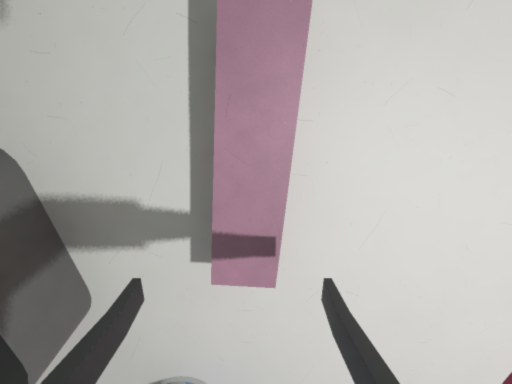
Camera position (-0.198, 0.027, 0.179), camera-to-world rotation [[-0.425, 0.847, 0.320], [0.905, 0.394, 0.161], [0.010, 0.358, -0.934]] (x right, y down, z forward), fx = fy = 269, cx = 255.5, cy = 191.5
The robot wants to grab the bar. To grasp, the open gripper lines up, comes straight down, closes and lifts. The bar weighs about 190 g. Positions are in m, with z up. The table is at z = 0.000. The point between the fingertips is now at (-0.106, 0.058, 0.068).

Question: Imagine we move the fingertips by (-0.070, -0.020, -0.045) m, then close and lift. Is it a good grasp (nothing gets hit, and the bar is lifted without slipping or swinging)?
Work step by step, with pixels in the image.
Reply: Open fingertips: (174, 132) and (335, 133)
Their height above the table: 0.023 m
Way in: clear.
The fingers overlap it by 0.006 m from their tips.
Width at the pads: 0.045 m
Once gripped, the pads press on it head-on.
Weight: about 190 g
Center of mass: (252, 162), 0.019 m horizontally from the middle of where it's gripped
The pads can hold that.
Answer: Yes
